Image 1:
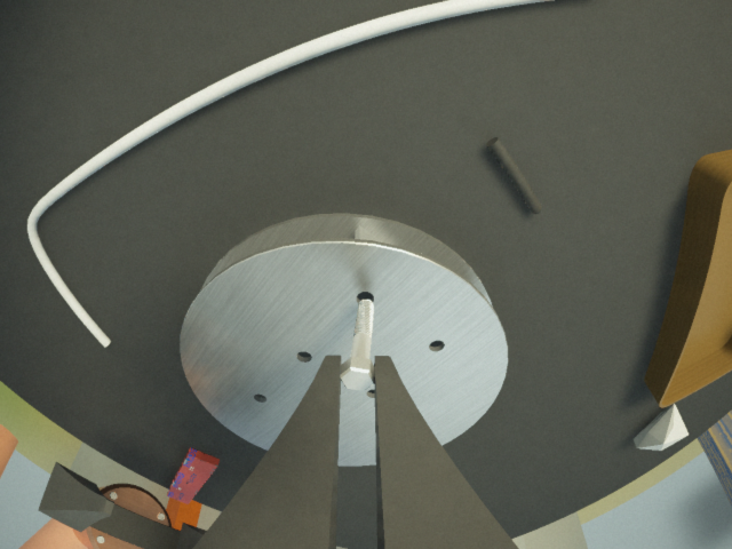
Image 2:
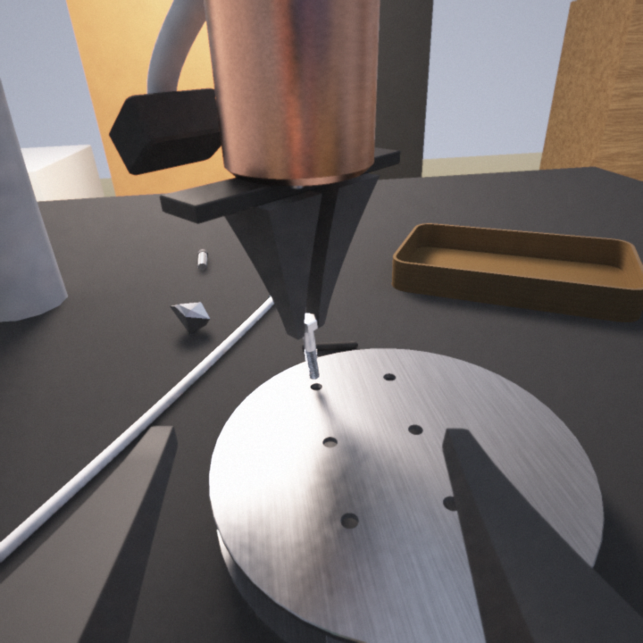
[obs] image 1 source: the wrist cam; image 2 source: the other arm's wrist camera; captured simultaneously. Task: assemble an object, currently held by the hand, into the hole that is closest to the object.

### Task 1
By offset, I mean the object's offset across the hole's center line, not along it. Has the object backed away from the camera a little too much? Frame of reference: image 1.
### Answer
No
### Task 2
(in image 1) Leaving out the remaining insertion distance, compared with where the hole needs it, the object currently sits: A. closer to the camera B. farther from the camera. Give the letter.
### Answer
A
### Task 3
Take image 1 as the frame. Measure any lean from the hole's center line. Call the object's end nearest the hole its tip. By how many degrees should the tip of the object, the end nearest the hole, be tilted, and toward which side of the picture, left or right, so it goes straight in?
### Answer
5° to the left
